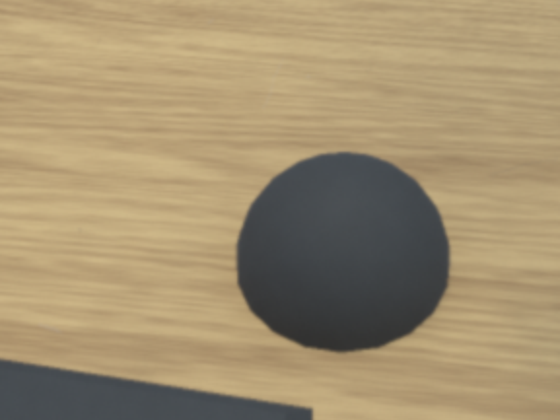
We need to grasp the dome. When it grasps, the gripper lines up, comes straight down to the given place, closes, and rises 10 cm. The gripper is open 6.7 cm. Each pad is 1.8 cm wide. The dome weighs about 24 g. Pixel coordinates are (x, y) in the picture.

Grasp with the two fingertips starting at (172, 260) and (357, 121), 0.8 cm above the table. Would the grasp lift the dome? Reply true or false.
false
